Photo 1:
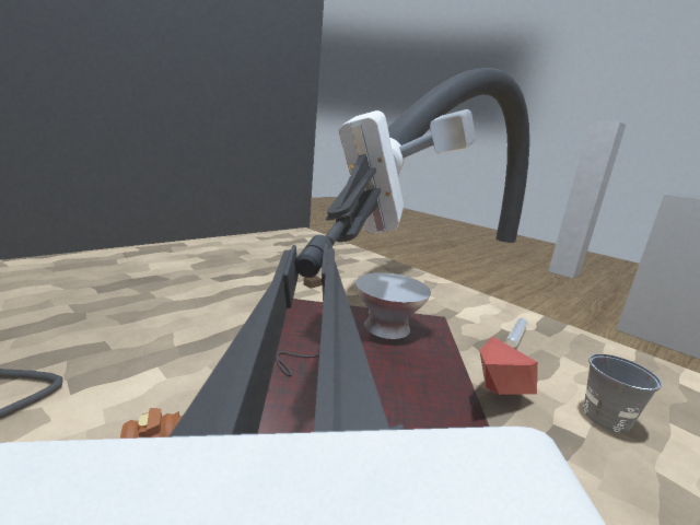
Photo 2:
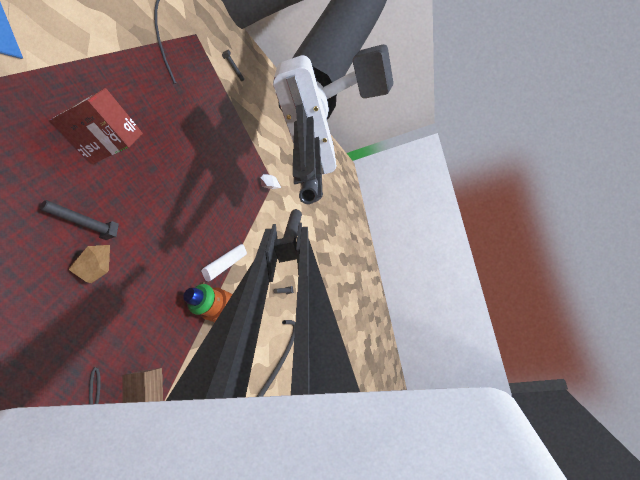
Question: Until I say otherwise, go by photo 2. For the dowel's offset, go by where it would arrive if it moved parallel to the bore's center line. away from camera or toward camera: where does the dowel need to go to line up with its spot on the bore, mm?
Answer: toward camera, 5 mm

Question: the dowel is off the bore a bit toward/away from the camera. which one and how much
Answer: away, 5 mm

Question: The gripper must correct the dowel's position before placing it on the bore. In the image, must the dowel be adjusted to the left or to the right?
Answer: To the right
